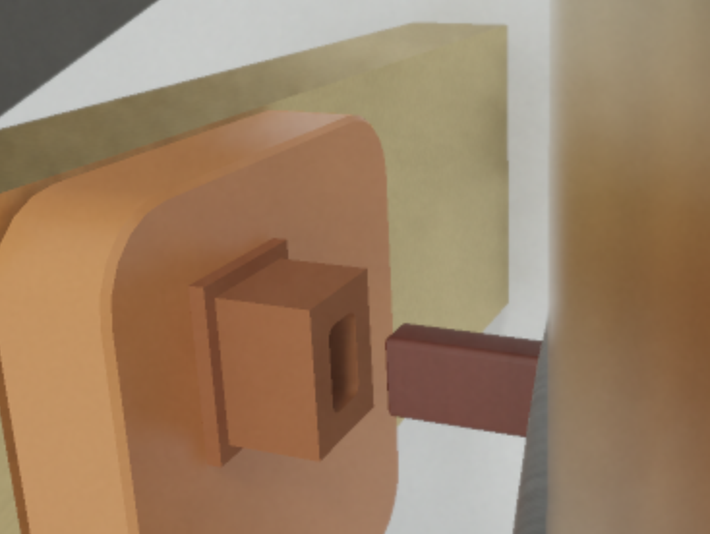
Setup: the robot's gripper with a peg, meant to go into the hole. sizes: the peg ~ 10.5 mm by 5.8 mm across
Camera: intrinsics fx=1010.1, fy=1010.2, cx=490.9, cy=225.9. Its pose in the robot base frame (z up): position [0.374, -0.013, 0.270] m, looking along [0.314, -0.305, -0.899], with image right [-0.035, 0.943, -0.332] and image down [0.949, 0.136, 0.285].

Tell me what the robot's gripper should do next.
It's lined up and straight, so guide it straight in.

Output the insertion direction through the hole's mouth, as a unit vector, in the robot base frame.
[0.05, -1.00, 0.00]

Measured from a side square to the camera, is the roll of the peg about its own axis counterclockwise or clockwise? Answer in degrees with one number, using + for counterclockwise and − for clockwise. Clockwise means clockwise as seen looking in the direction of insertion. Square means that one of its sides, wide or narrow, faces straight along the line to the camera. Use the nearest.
27.5

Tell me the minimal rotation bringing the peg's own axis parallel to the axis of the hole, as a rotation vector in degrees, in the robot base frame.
[0, 0, 0]
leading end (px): (395, 368)
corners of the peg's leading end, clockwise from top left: (383, 338), (403, 320), (406, 397), (387, 418)
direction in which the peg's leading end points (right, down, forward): [-0.94, -0.09, 0.32]
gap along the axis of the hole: 0.69 cm
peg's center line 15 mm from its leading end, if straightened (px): (512, 386)
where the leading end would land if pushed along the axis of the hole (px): (344, 361)
